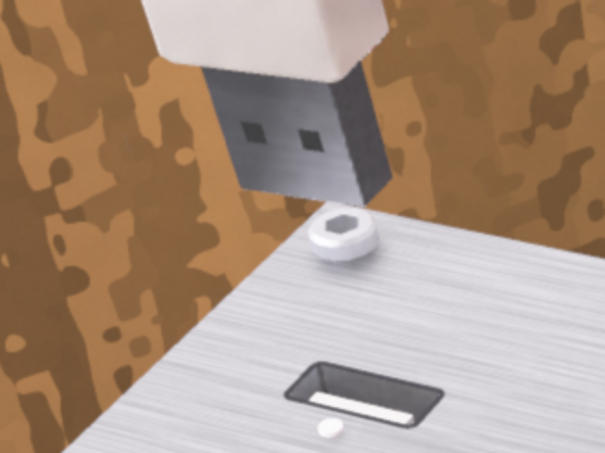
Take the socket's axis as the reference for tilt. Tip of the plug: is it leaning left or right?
Right.

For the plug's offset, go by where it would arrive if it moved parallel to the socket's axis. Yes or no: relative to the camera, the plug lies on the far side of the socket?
Yes
